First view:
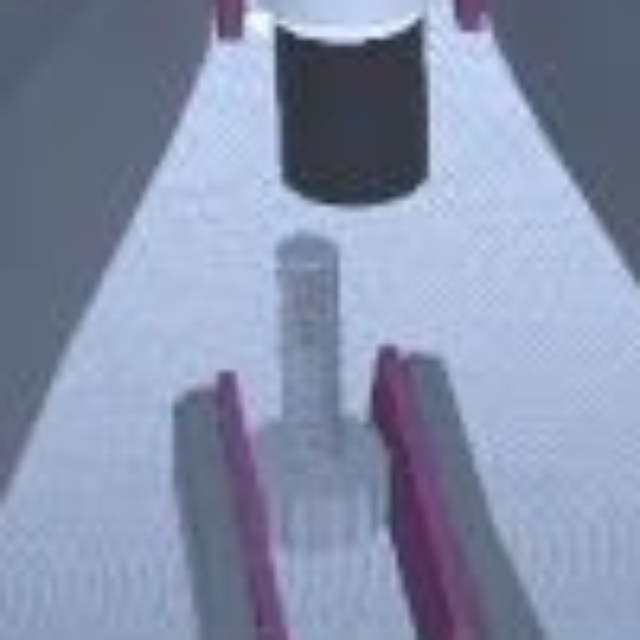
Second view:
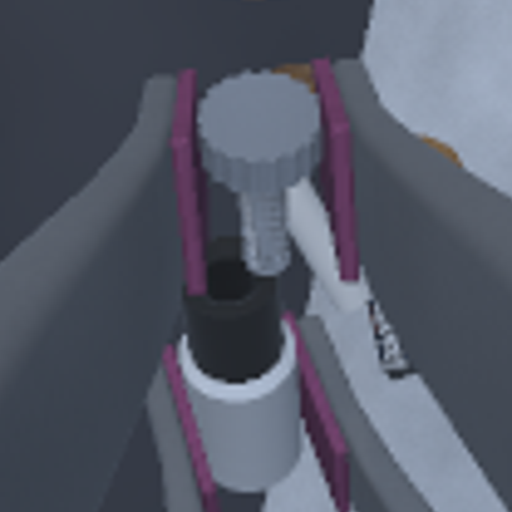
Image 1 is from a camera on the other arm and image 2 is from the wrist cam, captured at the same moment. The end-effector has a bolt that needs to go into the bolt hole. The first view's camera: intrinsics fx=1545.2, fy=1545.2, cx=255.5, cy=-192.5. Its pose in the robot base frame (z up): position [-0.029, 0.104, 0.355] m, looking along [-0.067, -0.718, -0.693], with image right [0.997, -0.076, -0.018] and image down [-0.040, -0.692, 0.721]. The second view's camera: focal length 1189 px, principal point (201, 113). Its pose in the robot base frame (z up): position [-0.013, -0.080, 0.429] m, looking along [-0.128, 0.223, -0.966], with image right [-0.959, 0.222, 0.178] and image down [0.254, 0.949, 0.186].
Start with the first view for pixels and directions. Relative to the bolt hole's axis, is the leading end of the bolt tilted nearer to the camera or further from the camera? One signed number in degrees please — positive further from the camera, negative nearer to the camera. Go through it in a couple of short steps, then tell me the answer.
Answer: Leading end at (306, 247)
20 mm back along its center line: (313, 440)
If it were straight, that would be at (316, 435)
The difference has a component of 5.1 px nearer to the camera
At about 6.79 px/mm, that's 5.1 / 6.79 = 0.8 mm
Its rear end leans asin(0.8 / 20) = 2° that way, so its leading end points further from the camera
Answer: 2
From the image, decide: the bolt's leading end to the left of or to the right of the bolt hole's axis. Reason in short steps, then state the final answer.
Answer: Leading end at (306, 247), bolt hole at (355, 172)
Gap along the axis ≈ 5.6 mm
Pushed straight in, it lands at (304, 193)
Its miss has a component of 52.1 px to the left
Scale that way ≈ 10.85 px/mm
Offset = 52.1 / 10.85 = 4.8 mm
Answer: left
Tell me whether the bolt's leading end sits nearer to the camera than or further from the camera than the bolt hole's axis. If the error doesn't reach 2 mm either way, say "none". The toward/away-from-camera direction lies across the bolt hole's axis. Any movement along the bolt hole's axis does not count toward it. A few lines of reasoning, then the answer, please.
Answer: The first view: leading end at (306, 247), bolt hole at (355, 172)
The second view: leading end at (266, 258), bolt hole at (227, 273)
Let g be the gap along the axis, d the offset away from the first view's camera, and s the offset to the right in the first view
s ≈ -4.8 mm
In the first view it looks 6.6 mm out along the axis: 0.88 g - 0.47 d - 0.01 s = 6.6
In the second view it looks 1.3 mm out along the axis: 0.62 g + 0.78 d - 0.12 s = 1.3
Solving: g = 5.6 mm, d = -3.5 mm
Answer: nearer
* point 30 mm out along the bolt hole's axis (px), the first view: (367, 450)
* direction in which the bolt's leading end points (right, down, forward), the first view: [-0.04, -0.98, -0.21]
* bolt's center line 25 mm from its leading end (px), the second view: (259, 126)
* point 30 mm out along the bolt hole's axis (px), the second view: (206, 114)
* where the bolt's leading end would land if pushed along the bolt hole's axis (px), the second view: (269, 284)
